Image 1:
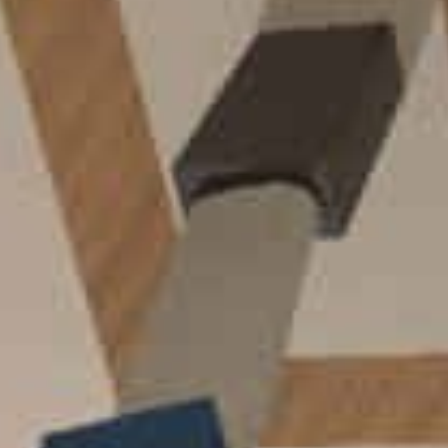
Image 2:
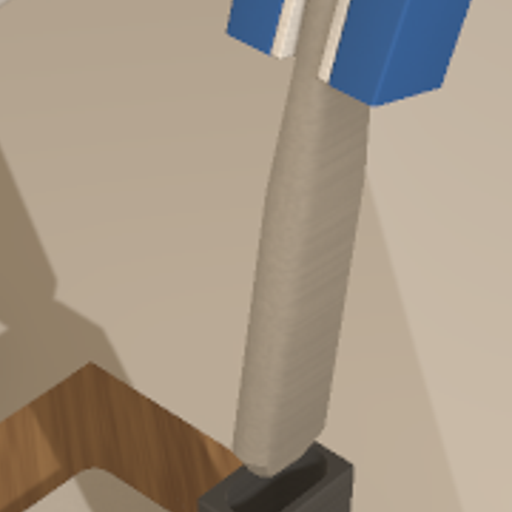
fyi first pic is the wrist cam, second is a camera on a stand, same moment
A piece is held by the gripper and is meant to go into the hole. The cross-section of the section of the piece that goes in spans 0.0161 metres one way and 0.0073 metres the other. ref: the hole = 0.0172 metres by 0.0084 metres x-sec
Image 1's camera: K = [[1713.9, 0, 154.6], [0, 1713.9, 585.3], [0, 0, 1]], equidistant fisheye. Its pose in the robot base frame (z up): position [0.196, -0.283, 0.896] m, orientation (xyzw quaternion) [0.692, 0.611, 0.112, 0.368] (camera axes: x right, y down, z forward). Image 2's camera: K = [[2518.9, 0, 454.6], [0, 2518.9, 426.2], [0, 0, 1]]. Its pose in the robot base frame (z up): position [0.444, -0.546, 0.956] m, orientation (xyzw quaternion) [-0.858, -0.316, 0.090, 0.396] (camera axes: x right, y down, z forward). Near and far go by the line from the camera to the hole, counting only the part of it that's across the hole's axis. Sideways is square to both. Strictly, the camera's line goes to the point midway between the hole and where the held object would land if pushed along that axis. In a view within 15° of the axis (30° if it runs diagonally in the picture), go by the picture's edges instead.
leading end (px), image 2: (275, 458)
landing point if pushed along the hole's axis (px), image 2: (274, 472)
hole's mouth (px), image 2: (277, 481)
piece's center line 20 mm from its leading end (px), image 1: (232, 284)
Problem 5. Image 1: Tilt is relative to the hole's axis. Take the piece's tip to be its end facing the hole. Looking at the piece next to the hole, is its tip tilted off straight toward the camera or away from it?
Its tip is tilted off away from the camera.
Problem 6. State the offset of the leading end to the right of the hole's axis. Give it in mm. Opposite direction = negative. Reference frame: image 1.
0.1
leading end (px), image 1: (257, 202)
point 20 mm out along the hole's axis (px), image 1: (213, 284)
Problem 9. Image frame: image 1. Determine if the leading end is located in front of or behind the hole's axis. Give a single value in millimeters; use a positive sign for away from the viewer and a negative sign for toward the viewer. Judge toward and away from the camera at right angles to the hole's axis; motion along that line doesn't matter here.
-1.8
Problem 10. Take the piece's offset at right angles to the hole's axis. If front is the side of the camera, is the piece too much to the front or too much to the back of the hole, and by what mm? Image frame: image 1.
Too much to the front, 1.8 mm.
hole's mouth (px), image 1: (257, 202)
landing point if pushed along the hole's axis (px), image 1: (263, 191)
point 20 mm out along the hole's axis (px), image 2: (284, 372)
